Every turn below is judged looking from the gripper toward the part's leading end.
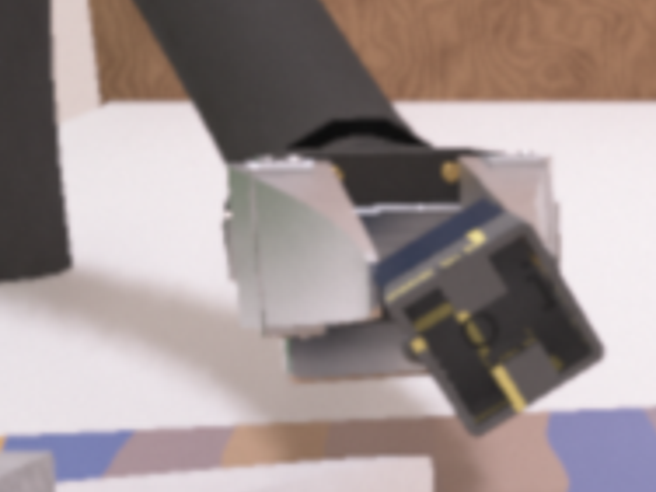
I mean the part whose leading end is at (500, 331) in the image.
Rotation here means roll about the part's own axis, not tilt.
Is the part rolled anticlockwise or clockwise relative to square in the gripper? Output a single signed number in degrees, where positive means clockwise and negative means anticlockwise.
29
